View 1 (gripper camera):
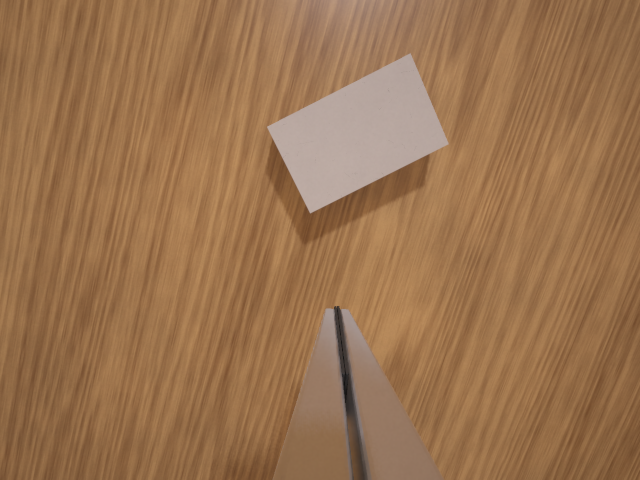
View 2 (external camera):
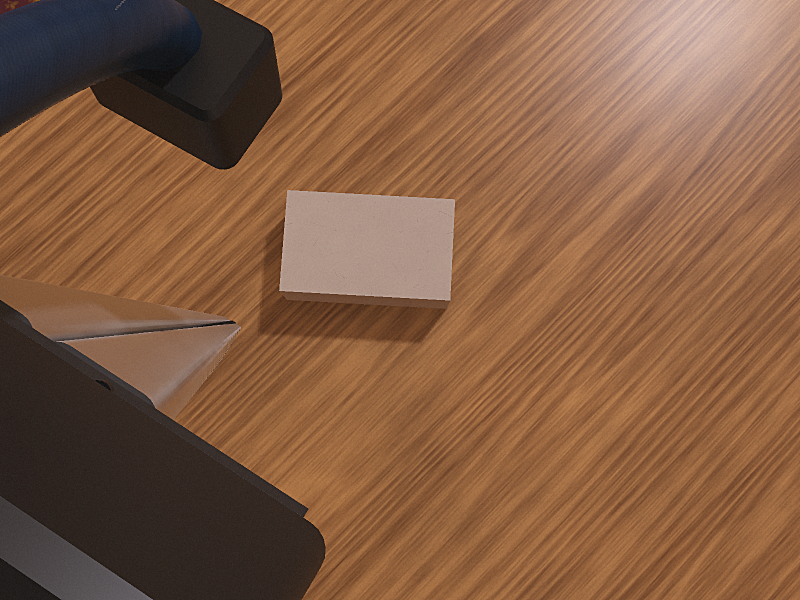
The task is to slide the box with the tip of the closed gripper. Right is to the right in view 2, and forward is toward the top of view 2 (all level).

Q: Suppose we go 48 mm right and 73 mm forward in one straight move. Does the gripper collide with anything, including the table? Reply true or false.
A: false
